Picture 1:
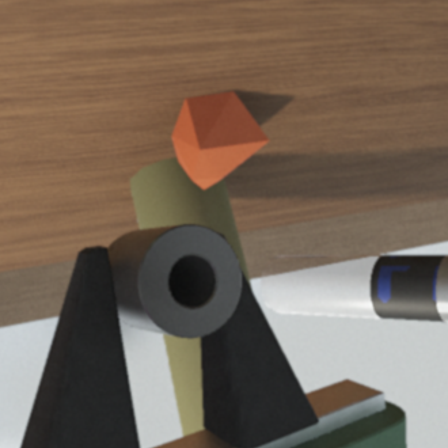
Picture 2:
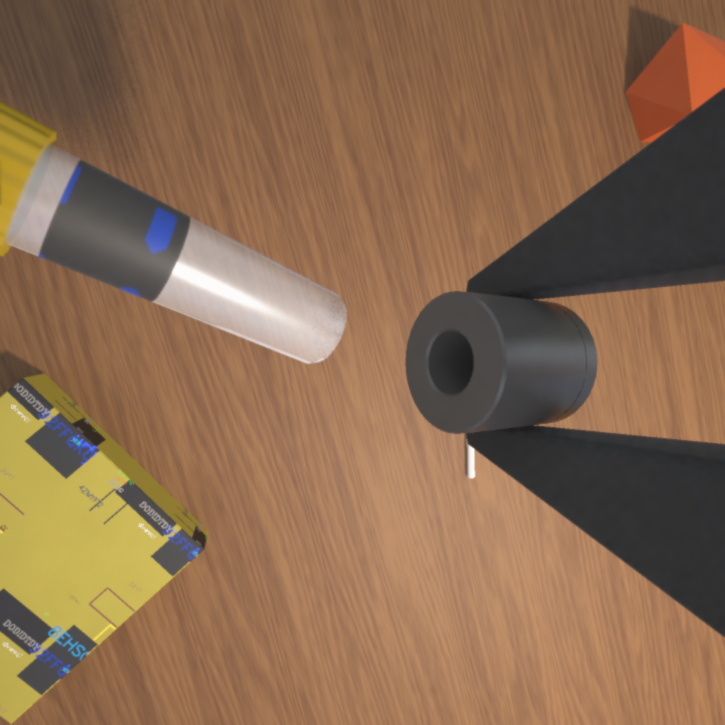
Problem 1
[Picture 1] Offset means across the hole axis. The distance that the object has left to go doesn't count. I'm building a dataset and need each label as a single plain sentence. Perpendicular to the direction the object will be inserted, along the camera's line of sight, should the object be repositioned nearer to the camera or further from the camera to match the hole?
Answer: It should be repositioned nearer to the camera.
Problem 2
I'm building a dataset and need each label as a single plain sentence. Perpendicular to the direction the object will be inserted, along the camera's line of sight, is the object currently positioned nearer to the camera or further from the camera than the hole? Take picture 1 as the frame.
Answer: It is positioned further from the camera.
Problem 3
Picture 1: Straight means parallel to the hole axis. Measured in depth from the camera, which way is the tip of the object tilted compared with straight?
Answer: Toward the camera
